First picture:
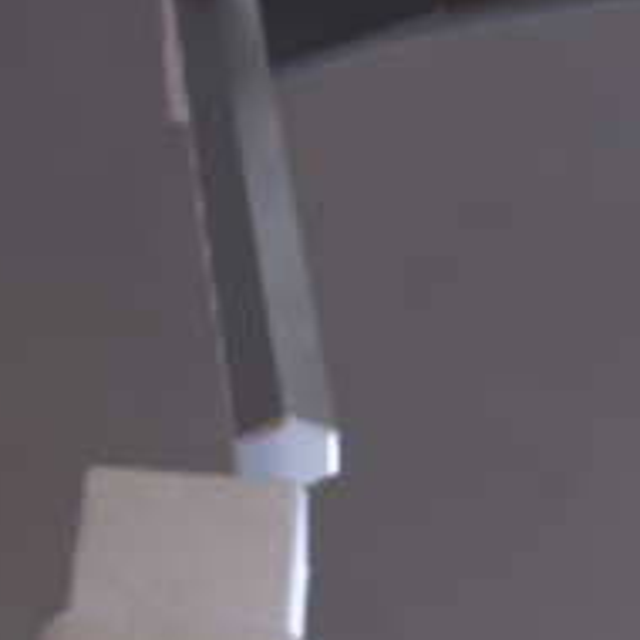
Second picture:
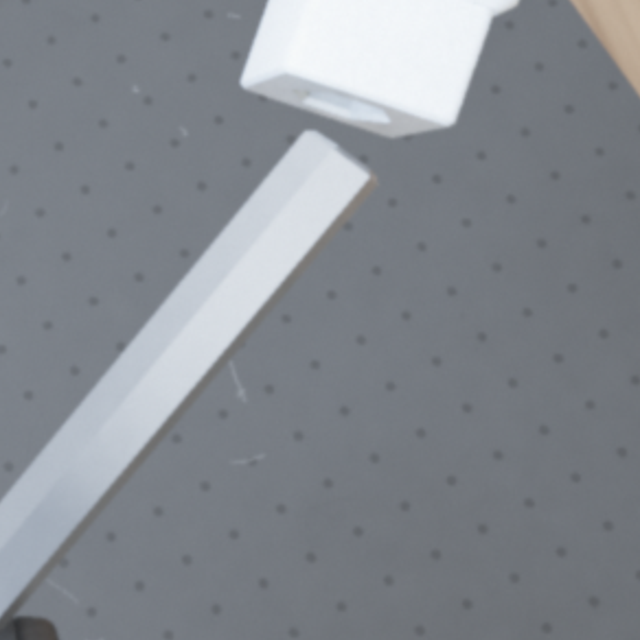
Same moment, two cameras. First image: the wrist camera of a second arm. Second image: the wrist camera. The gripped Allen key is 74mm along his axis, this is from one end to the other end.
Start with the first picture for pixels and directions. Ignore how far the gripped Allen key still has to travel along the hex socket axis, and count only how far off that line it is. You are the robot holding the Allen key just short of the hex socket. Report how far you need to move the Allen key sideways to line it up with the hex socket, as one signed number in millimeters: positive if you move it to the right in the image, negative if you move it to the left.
-5.4 mm
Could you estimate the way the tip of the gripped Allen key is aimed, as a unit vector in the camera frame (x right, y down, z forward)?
[0.06, 0.69, -0.72]
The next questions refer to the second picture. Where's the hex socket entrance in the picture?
(341, 106)
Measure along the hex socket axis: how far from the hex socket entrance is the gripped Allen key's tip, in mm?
4.9 mm
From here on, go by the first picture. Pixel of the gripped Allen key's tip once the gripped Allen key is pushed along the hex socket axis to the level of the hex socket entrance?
(280, 526)
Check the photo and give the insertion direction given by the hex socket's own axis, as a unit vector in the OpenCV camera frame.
[-0.12, 0.88, -0.47]
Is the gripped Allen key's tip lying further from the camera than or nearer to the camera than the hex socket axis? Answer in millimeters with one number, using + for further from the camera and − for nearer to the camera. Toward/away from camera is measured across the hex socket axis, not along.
-0.5
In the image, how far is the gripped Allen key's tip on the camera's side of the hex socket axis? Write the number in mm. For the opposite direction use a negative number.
0.5
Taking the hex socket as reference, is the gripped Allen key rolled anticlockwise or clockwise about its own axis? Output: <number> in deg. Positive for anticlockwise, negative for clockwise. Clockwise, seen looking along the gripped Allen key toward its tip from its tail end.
0
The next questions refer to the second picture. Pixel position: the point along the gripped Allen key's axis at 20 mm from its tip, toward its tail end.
(195, 332)
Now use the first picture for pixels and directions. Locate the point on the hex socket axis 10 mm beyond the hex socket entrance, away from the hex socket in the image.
(213, 388)
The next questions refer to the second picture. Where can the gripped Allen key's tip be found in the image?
(345, 153)
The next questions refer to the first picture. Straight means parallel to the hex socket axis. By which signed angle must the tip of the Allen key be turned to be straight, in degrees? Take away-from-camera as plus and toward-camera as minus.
+19°
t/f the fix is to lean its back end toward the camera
true
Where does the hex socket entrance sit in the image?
(199, 520)
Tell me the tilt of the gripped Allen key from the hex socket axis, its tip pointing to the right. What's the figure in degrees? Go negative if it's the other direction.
10
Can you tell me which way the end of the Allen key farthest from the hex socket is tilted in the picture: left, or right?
Left
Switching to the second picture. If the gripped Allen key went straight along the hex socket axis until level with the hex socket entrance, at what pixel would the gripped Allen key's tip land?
(363, 100)
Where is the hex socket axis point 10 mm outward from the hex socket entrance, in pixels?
(304, 211)
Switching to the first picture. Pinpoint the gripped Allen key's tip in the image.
(286, 461)
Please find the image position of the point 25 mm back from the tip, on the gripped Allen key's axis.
(247, 219)
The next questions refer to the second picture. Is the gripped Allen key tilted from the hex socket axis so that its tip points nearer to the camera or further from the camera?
nearer
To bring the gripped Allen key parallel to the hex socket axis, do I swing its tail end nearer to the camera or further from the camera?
nearer
